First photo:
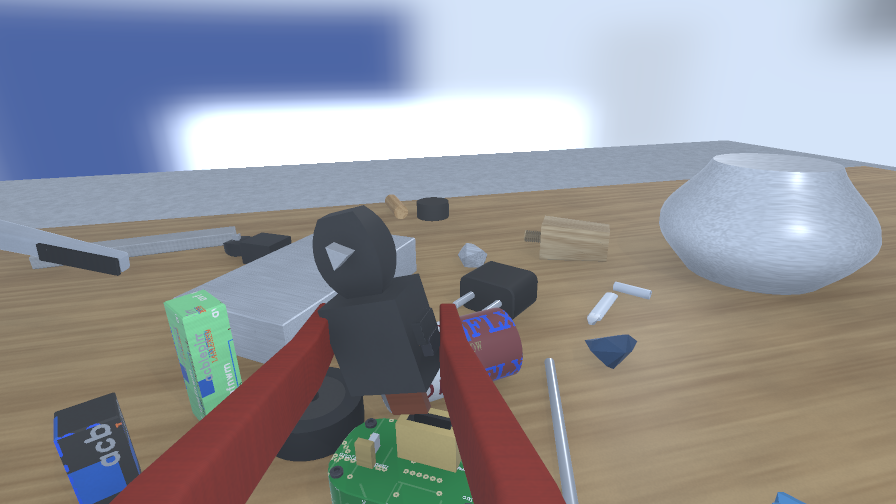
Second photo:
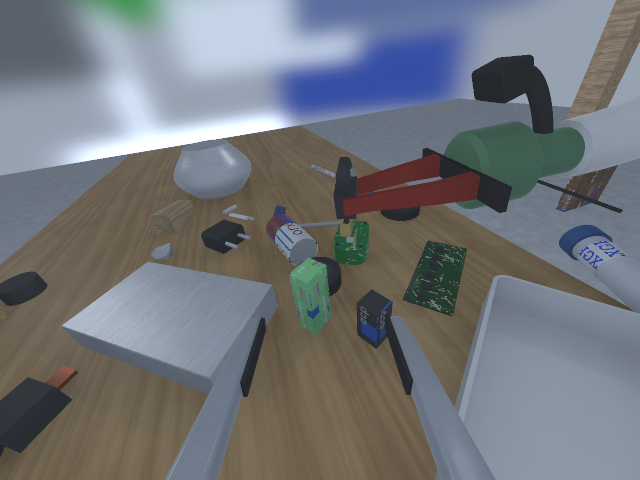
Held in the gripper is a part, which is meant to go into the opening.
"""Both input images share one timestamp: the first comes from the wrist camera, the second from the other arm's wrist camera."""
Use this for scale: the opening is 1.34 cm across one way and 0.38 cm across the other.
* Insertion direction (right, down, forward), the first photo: [0.02, 0.93, 0.37]
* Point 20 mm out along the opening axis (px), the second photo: (345, 202)

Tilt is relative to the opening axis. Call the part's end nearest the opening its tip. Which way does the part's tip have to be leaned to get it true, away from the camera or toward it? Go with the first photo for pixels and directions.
Away

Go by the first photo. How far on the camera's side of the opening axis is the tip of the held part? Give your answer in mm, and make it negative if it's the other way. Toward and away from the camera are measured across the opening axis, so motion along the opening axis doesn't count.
1.0

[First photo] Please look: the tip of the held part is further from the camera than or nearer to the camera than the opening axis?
Nearer
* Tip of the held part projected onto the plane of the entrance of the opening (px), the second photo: (348, 222)
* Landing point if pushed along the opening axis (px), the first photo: (412, 422)

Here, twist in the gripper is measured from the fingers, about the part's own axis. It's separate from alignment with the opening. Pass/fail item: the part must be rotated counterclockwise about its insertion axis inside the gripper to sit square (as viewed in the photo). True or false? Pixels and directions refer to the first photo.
True

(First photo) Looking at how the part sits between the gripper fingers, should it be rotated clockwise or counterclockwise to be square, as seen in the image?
Counterclockwise
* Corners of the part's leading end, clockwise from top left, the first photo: (397, 409), (430, 407), (427, 413), (393, 415)
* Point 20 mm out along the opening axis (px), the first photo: (429, 366)
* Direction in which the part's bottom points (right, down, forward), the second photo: [0.15, 0.63, 0.76]

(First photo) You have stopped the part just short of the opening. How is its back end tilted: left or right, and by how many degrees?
Left, 15°

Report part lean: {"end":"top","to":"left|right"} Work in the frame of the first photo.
{"end":"top","to":"left"}
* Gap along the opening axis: 4.4 mm
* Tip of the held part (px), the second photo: (348, 218)
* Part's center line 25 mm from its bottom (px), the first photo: (387, 342)
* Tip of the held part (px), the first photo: (412, 411)

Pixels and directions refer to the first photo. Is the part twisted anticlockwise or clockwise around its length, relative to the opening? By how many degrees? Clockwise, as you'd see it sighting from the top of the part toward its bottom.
Anticlockwise, 1 degree
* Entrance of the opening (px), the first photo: (430, 419)
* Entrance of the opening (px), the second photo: (346, 219)

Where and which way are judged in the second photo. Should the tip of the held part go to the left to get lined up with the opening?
Yes

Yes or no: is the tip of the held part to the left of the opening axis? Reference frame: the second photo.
No
